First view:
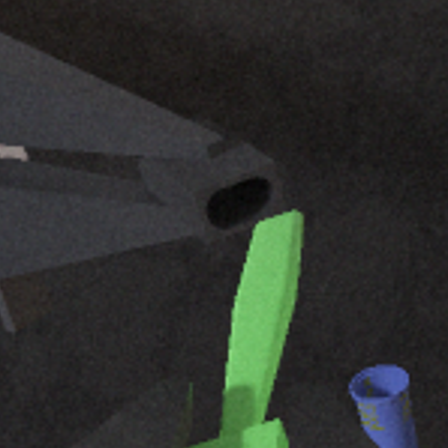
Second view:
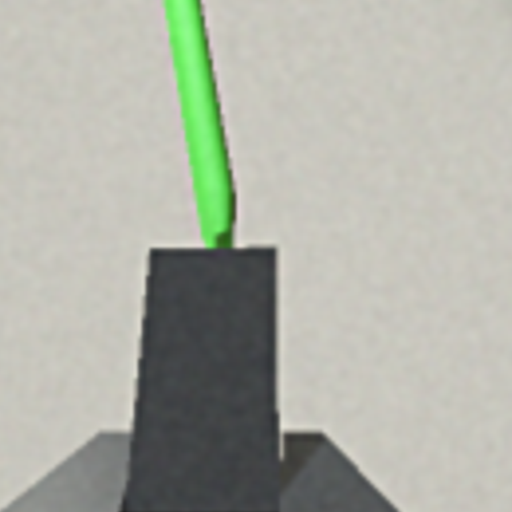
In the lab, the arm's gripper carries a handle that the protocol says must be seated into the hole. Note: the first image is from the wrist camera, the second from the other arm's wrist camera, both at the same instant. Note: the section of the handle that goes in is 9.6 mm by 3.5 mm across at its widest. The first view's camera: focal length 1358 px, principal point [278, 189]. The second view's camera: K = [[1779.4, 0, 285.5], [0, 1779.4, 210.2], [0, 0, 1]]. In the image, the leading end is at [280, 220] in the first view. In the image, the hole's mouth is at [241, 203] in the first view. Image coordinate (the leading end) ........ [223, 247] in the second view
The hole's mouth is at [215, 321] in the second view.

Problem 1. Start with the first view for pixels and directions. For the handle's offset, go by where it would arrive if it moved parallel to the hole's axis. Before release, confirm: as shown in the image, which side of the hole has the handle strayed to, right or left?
Right
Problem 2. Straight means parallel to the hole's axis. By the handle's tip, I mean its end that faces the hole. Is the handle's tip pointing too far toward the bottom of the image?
Yes
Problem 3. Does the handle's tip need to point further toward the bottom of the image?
No
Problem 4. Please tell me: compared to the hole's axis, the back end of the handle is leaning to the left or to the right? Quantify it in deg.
left, 21°
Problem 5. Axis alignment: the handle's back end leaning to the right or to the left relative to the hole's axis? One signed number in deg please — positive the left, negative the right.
21
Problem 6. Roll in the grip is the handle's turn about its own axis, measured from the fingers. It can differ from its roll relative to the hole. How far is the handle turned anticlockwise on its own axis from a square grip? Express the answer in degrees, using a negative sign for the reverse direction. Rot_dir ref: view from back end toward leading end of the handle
21
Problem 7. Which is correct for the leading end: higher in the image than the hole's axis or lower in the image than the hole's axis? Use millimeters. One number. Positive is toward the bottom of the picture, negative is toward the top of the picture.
-0.3
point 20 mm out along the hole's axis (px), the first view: [273, 228]
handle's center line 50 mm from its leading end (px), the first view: [267, 288]
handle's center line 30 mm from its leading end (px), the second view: [187, 36]
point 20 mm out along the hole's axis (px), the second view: [219, 206]
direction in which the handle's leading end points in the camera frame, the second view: [0.16, 0.79, -0.59]
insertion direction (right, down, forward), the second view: [0.01, 0.56, -0.83]
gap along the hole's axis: 16.3 mm
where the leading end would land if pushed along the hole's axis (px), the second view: [220, 343]
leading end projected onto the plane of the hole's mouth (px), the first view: [254, 200]
